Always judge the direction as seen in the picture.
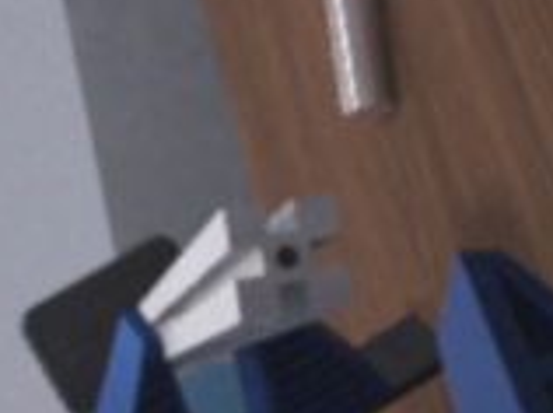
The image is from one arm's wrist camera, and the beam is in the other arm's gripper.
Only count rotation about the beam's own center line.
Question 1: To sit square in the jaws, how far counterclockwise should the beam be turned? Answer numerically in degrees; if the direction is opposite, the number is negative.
22
